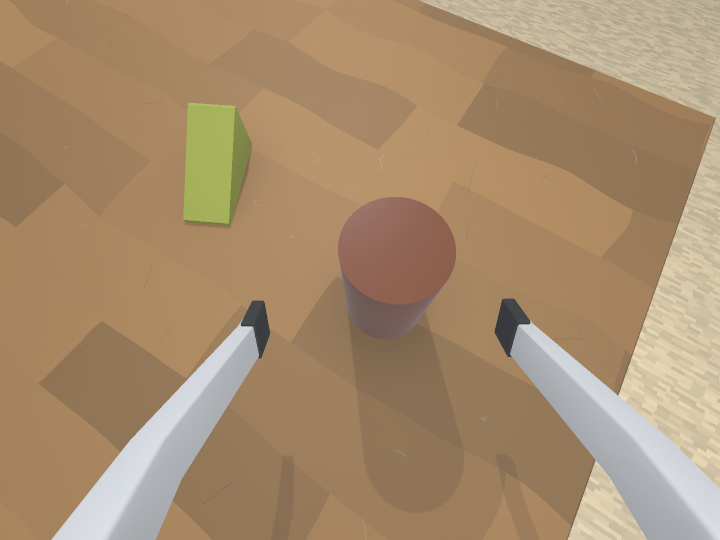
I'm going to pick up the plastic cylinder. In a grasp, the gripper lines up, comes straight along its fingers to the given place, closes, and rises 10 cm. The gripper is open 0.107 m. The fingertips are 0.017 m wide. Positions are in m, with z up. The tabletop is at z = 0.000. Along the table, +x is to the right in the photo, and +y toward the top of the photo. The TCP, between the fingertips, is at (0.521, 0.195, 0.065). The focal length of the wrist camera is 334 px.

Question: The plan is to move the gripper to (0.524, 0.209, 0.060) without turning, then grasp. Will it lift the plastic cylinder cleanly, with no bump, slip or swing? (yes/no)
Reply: yes

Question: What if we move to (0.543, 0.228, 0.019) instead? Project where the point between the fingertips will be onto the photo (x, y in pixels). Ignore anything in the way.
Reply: (412, 280)

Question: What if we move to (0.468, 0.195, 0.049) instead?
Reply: (276, 323)
